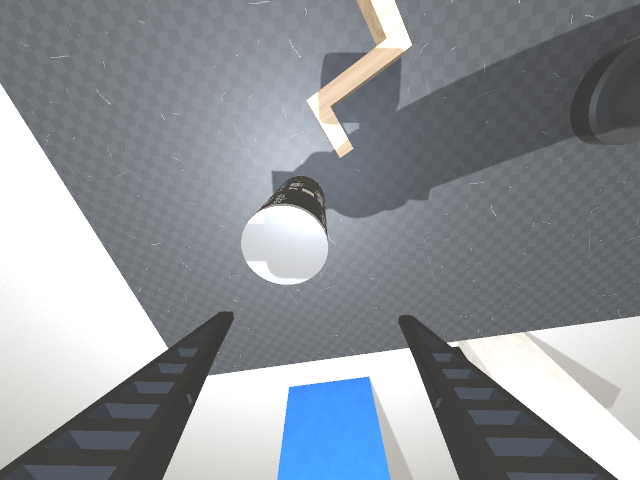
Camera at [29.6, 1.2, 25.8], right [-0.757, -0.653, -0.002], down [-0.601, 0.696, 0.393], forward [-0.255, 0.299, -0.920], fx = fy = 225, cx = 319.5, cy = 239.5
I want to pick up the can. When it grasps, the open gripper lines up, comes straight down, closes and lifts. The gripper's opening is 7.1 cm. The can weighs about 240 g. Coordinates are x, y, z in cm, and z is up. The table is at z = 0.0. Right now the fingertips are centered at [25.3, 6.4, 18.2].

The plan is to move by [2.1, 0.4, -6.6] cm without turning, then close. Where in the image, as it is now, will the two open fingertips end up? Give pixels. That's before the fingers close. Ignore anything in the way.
[238, 235] and [342, 237]

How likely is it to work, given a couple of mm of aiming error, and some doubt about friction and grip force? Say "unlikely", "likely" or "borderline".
likely
